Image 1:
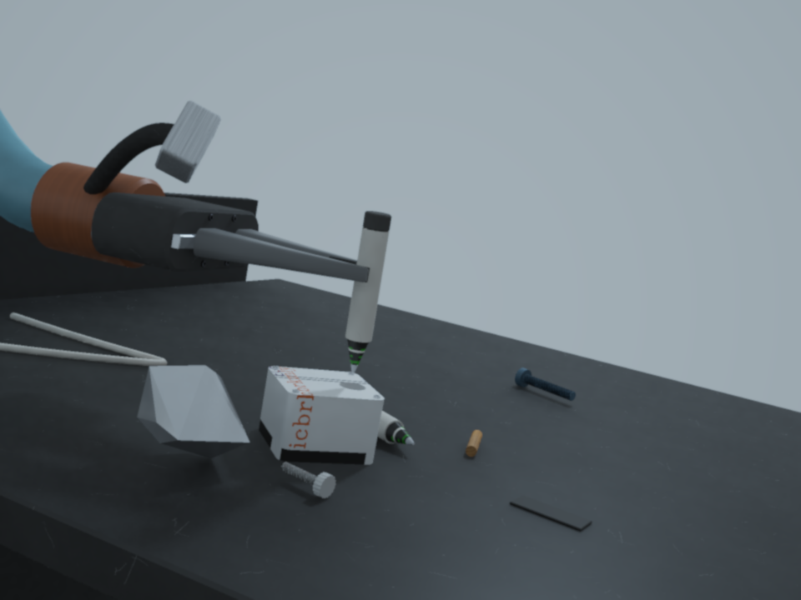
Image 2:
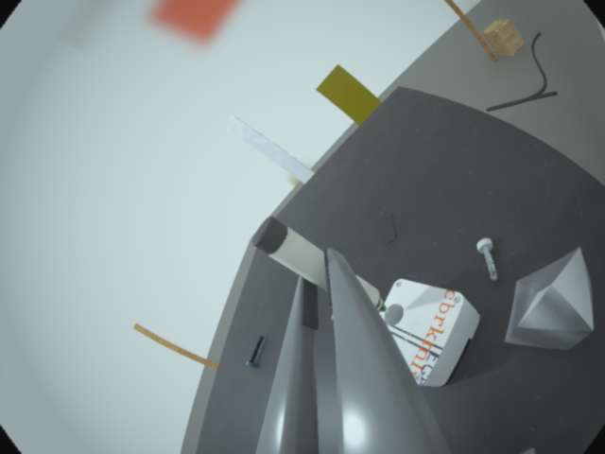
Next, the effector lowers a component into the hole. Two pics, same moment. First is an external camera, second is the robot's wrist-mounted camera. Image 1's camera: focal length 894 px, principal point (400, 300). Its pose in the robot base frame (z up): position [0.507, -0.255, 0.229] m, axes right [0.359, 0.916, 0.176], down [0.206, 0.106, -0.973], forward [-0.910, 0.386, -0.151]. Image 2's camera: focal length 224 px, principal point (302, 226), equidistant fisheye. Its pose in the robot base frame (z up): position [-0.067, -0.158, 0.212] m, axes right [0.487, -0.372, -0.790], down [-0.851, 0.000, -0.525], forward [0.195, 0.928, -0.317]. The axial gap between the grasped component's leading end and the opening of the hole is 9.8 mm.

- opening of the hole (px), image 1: (352, 386)
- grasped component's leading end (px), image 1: (353, 372)
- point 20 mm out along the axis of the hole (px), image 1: (357, 358)
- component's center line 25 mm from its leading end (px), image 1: (358, 337)
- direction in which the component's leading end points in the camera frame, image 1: [-0.16, 0.97, 0.19]
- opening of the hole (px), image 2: (393, 314)
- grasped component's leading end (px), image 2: (387, 311)
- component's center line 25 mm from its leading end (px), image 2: (368, 299)
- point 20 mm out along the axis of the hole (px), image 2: (378, 306)
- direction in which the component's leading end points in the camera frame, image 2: [0.76, 0.55, 0.34]
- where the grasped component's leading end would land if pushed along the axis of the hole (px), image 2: (394, 315)
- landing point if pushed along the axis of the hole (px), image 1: (350, 385)
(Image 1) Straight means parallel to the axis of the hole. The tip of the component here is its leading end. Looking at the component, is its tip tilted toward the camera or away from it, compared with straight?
away
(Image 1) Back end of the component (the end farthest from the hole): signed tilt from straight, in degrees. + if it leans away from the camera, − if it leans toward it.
-2.5°
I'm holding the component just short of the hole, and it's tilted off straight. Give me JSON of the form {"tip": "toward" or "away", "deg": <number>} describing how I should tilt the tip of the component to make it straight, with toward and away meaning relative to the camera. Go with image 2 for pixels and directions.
{"tip": "toward", "deg": 1.5}
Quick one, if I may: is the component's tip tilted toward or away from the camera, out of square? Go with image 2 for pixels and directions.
Away
